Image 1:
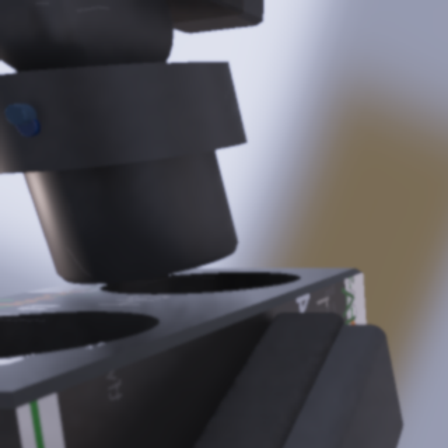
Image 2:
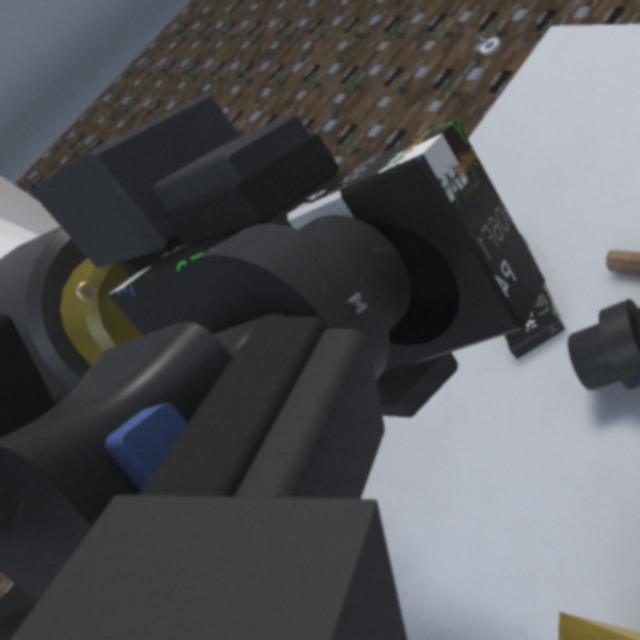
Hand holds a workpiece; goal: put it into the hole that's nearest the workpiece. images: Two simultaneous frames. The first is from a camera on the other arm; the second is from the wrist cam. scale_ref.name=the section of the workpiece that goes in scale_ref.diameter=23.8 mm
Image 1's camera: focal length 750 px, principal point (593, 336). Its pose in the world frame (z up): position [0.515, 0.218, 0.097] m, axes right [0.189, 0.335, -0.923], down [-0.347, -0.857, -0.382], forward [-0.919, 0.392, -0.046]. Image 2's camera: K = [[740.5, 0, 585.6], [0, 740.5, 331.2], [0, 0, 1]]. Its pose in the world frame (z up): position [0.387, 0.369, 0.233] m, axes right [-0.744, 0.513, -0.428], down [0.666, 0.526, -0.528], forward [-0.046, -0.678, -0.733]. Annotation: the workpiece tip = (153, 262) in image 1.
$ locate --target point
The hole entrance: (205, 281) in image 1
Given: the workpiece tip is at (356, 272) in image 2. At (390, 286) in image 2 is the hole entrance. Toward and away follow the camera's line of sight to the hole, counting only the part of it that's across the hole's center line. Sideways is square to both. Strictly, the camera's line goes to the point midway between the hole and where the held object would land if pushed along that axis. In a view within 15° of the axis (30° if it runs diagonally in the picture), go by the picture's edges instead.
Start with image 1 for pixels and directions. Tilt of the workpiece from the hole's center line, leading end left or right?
Right

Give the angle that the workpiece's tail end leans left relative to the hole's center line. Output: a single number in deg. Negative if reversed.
8

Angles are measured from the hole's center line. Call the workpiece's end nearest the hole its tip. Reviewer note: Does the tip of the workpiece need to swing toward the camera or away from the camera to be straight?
The tip needs to swing 5° toward the camera.

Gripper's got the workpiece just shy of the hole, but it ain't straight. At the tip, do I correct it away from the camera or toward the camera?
Toward

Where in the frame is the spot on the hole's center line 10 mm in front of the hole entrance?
(198, 215)

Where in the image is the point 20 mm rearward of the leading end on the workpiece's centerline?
(113, 122)

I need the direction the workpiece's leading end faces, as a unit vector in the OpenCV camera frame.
[0.08, 0.94, 0.34]

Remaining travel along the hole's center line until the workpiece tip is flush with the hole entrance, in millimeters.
3.2 mm

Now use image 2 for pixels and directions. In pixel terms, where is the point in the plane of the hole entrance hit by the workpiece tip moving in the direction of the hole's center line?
(363, 264)

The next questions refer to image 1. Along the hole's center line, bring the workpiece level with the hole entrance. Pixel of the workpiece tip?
(156, 283)

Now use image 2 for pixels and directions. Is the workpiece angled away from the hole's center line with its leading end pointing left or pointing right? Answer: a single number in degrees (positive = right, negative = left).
8
